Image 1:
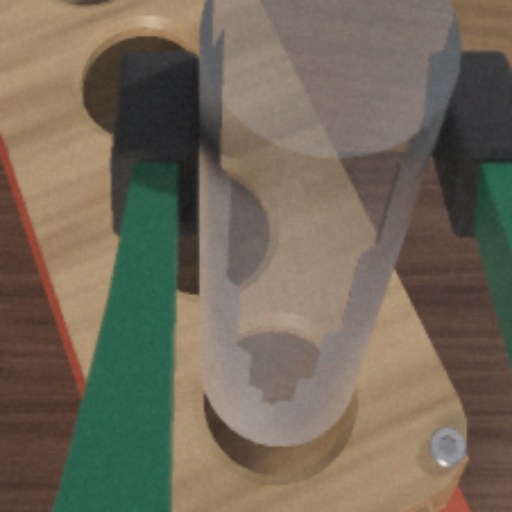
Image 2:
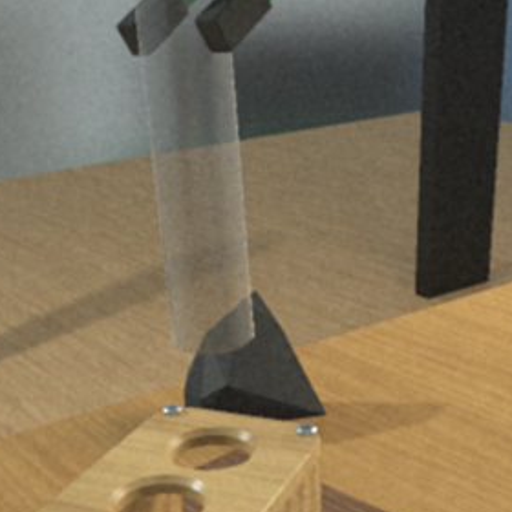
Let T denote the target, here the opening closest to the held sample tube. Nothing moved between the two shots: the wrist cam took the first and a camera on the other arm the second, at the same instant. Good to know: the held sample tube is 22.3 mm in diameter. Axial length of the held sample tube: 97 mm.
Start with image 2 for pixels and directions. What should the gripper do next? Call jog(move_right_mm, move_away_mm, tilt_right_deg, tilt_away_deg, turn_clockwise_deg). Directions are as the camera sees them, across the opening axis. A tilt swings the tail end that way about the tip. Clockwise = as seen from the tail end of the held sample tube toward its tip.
jog(-2.6, -3.0, 2, -2, 0)
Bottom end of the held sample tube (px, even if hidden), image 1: (278, 365)
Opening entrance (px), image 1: (274, 395)
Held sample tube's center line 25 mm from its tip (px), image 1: (286, 308)
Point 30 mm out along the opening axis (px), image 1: (273, 339)
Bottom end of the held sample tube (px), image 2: (213, 341)
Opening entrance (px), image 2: (211, 447)
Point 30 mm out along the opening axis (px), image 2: (204, 350)
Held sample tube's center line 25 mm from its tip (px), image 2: (205, 252)
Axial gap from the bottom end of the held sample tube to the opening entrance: 31.2 mm
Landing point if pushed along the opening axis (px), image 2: (220, 442)
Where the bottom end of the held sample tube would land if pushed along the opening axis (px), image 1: (278, 420)

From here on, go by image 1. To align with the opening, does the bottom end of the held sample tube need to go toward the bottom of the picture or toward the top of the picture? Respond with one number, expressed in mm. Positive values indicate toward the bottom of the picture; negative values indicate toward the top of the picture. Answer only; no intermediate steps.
-3.9

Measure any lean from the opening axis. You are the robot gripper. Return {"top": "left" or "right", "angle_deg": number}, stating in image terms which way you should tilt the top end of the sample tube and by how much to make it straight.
{"top": "left", "angle_deg": 3}

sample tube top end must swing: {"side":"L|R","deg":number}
{"side":"L","deg":3}
